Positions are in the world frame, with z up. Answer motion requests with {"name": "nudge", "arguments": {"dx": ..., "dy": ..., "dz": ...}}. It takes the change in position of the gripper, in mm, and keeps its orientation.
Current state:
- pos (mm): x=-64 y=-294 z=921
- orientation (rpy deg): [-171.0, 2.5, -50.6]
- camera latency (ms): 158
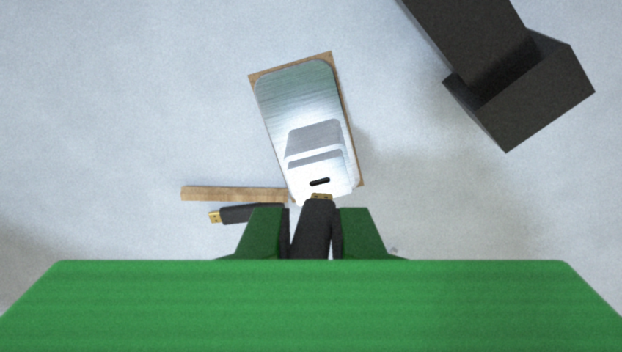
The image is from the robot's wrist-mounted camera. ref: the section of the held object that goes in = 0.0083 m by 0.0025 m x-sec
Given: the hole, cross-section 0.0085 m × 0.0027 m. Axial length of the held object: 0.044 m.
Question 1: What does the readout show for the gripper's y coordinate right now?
-294

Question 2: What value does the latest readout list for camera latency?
158 ms

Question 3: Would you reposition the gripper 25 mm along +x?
{"name": "nudge", "arguments": {"dx": 25, "dy": 0, "dz": 0}}
